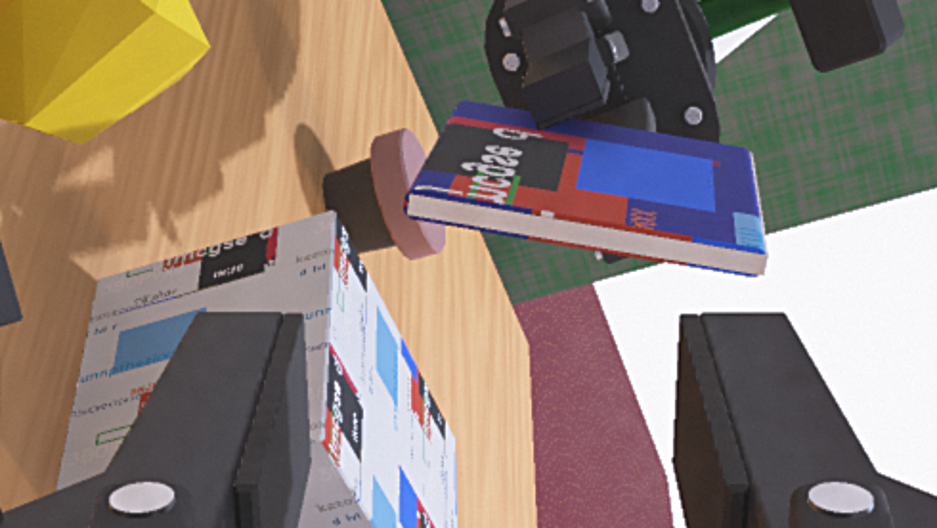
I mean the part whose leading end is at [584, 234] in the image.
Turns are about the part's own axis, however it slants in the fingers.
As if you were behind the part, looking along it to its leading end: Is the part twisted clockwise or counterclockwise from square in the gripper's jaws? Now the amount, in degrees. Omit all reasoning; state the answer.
counterclockwise, 32°

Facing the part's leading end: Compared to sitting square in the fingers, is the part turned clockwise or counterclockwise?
clockwise
